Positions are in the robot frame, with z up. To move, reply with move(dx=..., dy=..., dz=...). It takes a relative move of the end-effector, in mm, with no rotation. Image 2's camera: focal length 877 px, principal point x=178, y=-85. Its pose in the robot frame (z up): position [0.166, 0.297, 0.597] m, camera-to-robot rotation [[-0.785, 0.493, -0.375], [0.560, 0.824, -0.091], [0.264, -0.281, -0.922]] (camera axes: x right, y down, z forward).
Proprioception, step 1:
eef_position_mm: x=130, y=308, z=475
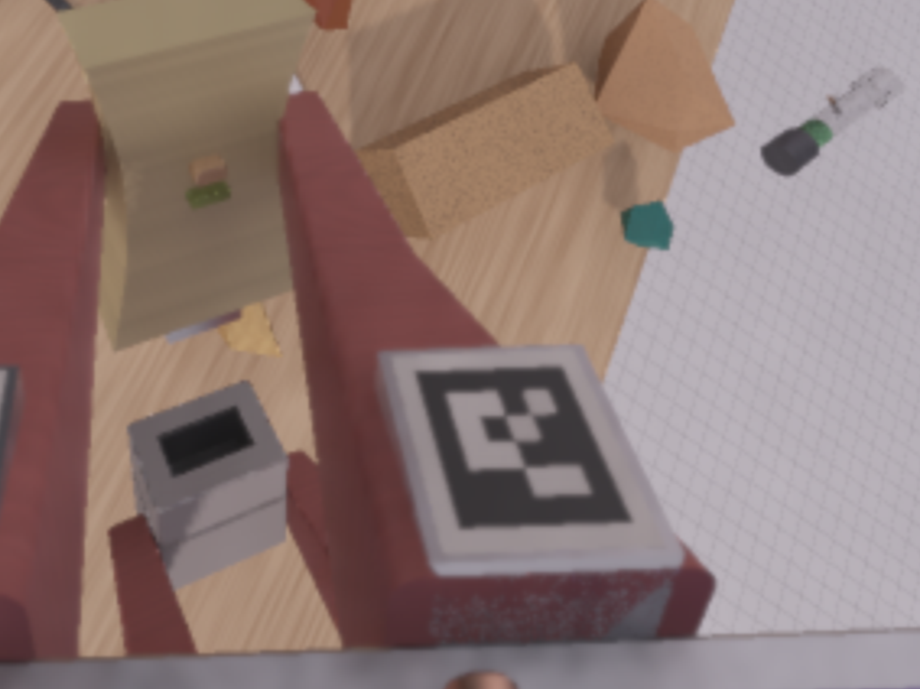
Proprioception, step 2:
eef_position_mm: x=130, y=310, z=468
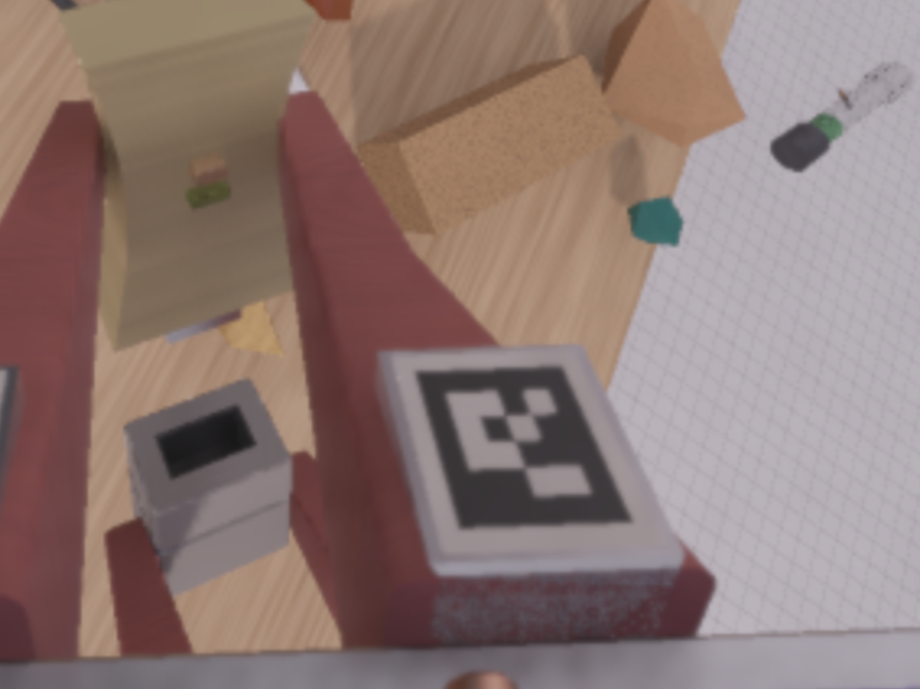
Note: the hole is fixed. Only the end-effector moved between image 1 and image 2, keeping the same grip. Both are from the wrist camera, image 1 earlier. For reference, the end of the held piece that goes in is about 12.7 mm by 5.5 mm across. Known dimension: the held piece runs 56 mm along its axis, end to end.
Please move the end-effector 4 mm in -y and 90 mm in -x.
move(dx=-90, dy=-4, dz=0)
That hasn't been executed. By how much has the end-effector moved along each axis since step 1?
x=0, y=2, z=-7
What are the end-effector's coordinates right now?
x=130, y=310, z=468
